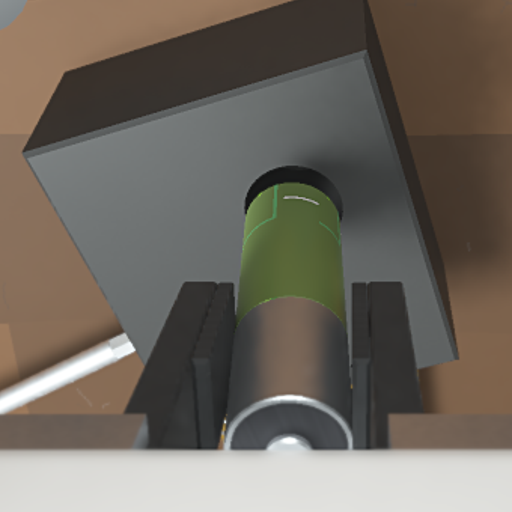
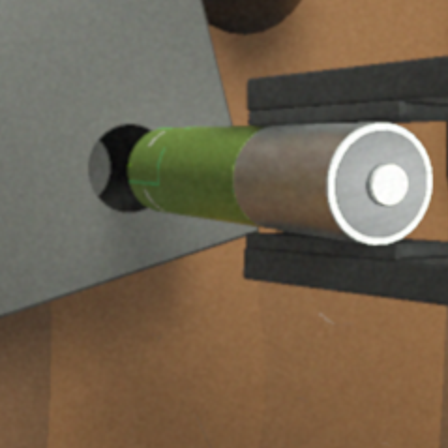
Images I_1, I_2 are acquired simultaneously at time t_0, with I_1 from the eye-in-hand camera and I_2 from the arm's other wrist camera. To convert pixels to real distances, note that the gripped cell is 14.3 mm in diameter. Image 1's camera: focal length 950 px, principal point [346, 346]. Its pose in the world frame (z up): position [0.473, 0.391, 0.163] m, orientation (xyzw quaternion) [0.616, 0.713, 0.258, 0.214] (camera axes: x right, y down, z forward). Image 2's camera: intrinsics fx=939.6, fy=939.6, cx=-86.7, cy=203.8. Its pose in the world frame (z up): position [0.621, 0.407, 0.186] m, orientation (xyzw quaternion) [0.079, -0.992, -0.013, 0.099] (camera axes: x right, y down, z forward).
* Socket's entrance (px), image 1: [293, 209]
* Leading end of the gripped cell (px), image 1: [292, 224]
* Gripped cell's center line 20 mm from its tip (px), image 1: [291, 297]
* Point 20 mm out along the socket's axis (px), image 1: [289, 282]
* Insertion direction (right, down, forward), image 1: [-0.01, -0.63, 0.78]
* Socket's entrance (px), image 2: [130, 168]
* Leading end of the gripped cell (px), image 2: [166, 170]
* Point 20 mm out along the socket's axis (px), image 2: [184, 169]
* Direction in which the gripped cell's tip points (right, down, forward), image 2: [-0.24, -0.07, 0.97]
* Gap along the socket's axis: 9 mm
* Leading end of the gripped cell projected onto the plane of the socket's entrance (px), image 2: [143, 169]
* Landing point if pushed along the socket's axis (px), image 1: [294, 195]

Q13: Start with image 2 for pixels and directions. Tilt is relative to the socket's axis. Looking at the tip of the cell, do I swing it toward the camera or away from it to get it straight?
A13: Away

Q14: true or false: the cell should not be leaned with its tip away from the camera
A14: false

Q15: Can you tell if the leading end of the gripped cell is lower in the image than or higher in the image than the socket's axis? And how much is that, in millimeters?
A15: 0 mm

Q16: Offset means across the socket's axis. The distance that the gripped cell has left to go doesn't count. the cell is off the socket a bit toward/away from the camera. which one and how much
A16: away, 3 mm

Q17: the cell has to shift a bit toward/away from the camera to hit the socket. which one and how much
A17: toward, 3 mm

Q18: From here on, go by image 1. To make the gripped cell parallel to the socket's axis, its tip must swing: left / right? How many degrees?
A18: 1.2° right

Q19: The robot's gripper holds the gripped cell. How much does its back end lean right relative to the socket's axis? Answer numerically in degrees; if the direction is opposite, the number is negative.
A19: 1.2
